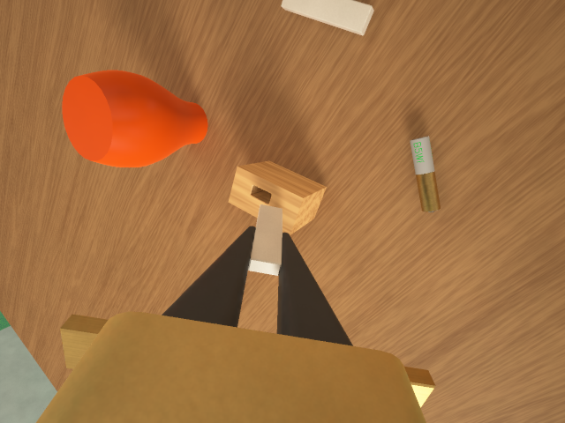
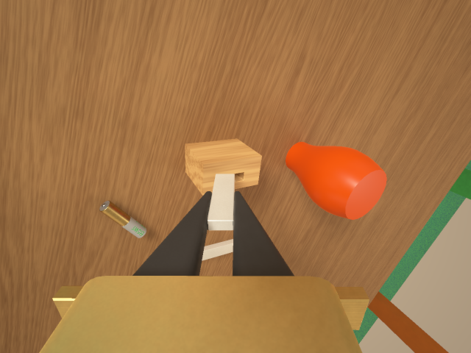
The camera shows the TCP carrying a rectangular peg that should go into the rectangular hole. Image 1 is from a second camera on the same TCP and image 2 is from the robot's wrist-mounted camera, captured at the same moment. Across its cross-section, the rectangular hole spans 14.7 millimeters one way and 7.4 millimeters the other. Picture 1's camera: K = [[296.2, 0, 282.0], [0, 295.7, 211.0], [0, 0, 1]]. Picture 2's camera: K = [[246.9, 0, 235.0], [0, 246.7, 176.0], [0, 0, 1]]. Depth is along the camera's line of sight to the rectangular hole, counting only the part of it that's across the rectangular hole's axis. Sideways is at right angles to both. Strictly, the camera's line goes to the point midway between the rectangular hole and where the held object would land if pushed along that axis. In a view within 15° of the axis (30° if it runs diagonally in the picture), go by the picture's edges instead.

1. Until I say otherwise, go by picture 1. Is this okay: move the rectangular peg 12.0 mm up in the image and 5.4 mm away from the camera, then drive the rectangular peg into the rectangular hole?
Not yet. Swing the rectangular peg's back end 21° up in the image and 20° away from the camera, pivoting on its tip. Turn it 4° clockwise, as seen from its back end. Then make that move, and guide it straight in.
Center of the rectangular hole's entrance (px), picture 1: (260,194)
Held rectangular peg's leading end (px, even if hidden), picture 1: (270,210)
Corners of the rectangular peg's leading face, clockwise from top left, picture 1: (260,204), (281,208), (279,217), (259,213)
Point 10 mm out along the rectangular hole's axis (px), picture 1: (252,197)
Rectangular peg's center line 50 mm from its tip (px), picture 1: (265,257)
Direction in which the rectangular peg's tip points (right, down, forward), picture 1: [0.01, -0.44, 0.90]
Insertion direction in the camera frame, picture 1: [0.46, -0.23, 0.86]
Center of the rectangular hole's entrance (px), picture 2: (236,177)
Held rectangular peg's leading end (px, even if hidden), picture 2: (225,177)
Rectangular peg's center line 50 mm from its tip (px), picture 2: (221,216)
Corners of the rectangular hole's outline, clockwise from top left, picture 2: (228,175), (244,172), (243,180), (227,183)
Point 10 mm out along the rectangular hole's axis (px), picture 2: (242,183)
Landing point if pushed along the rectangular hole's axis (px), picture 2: (222,175)
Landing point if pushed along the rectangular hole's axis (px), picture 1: (274,209)
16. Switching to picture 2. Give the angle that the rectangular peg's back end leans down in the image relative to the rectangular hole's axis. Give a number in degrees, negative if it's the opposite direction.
19
